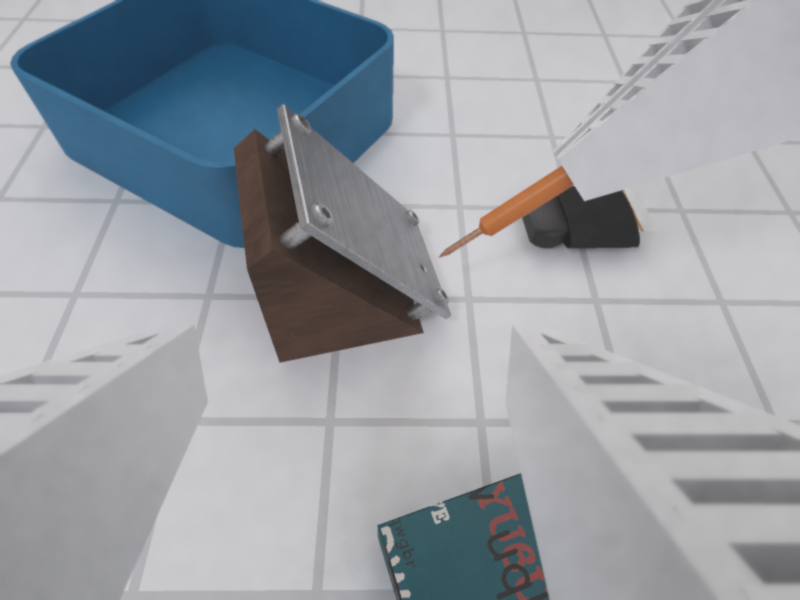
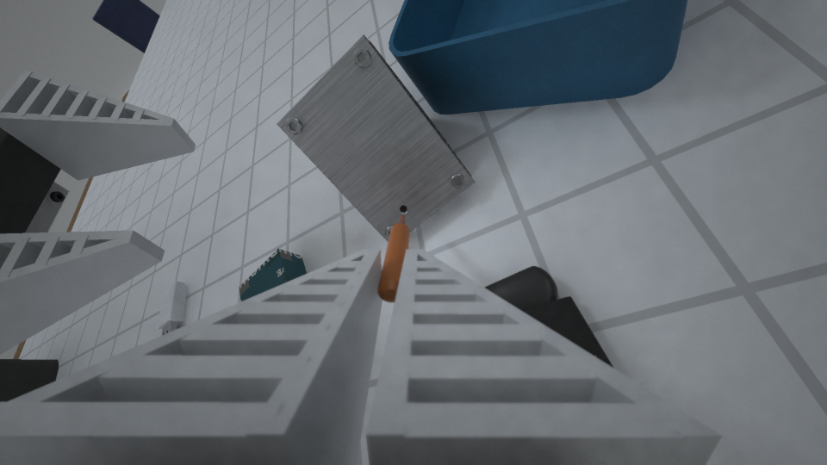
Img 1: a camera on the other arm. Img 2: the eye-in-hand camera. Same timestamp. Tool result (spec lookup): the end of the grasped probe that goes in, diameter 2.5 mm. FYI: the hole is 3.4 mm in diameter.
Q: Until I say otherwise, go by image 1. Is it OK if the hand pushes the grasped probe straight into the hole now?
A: Yes. It's lined up and straight, so guide it straight in.

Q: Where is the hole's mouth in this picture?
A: (423, 267)

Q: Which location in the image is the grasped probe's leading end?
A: (438, 257)

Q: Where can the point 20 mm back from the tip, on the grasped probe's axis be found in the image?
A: (488, 225)

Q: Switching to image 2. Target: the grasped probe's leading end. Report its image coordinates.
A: (402, 214)

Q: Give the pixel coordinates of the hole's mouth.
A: (403, 209)

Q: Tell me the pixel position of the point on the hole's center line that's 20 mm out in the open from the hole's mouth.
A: (400, 225)

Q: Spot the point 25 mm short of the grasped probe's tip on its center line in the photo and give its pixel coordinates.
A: (399, 238)

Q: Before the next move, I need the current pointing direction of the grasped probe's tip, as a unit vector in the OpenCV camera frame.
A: [-0.01, -0.40, 0.91]

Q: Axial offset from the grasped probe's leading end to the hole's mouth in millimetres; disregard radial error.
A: 6.5 mm

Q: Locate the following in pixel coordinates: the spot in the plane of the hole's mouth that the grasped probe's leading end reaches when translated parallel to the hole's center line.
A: (403, 209)

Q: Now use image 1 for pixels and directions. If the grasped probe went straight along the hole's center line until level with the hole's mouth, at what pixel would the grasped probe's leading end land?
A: (423, 267)
